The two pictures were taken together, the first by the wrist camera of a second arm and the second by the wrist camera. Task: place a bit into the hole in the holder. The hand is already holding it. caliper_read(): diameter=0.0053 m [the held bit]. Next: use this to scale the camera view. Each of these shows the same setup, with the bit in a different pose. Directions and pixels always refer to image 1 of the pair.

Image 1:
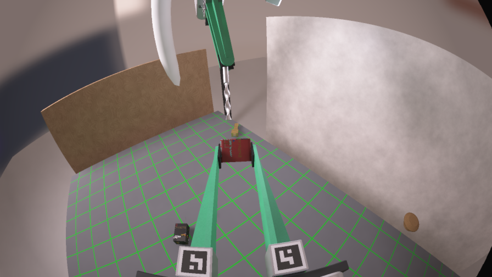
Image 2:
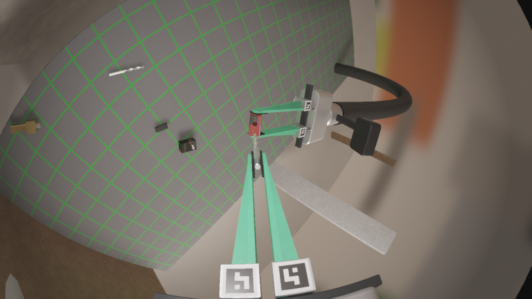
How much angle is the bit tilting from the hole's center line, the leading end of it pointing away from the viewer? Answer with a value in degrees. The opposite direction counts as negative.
0
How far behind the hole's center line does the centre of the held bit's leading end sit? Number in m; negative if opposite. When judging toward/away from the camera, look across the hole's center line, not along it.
-0.0008
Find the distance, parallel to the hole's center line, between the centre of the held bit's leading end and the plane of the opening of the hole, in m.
0.0176 m

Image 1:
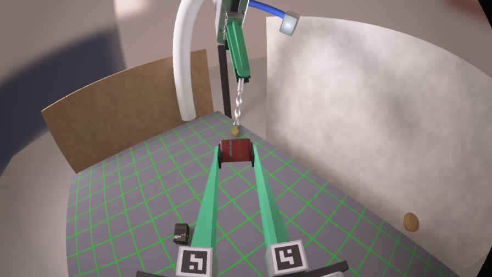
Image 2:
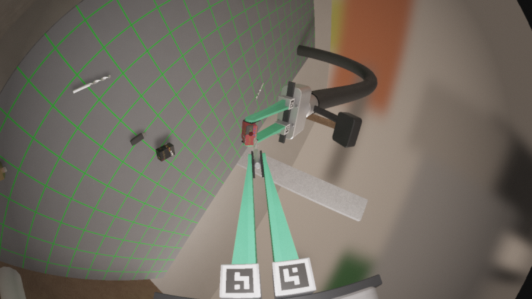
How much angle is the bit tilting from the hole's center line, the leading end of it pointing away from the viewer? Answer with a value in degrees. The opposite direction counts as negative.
-16
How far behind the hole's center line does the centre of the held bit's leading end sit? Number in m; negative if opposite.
-0.0022
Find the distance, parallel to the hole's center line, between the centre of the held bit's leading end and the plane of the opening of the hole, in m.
0.0123 m

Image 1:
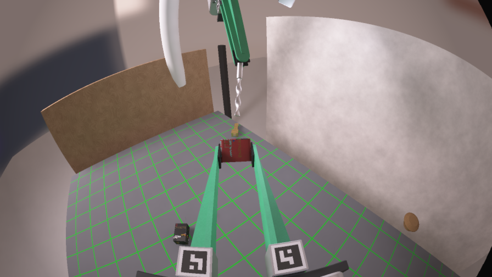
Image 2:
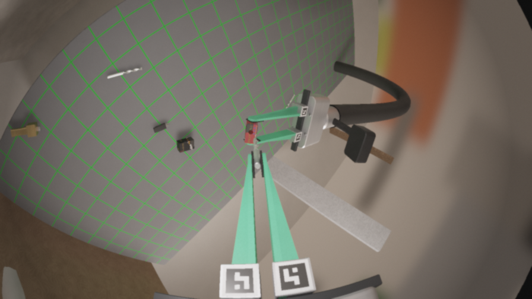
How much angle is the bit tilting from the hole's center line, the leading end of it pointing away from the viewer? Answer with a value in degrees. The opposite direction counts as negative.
-1
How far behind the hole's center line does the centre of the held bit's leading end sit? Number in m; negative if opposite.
-0.0052
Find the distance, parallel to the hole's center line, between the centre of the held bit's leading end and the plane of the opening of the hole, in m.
0.0201 m

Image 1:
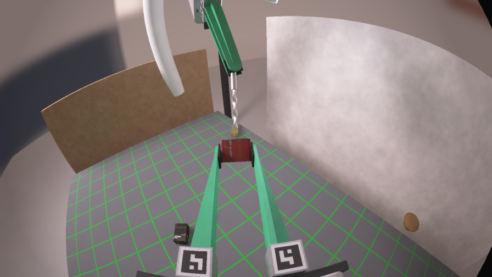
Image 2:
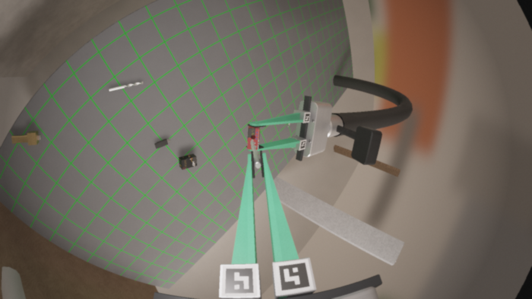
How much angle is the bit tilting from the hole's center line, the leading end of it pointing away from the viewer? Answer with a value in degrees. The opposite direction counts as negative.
3
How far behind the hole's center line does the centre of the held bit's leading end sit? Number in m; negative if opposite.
0.0006
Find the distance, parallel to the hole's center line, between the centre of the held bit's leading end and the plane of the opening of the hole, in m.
0.0101 m

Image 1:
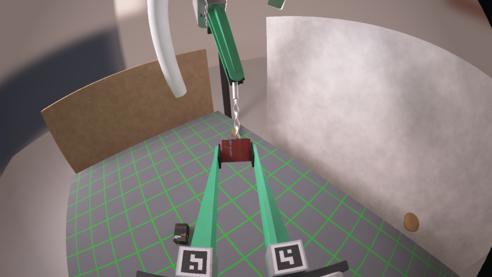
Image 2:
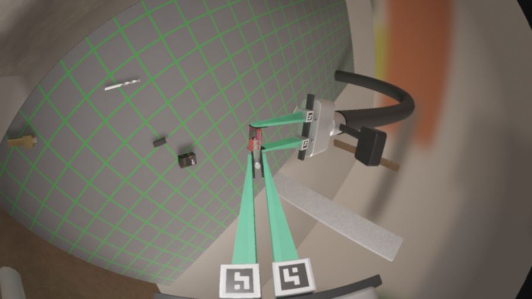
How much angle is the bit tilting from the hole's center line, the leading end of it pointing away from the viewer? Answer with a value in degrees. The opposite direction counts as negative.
0
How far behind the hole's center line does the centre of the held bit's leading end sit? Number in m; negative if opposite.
-0.0010
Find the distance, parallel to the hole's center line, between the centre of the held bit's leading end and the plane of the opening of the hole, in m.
0.0007 m
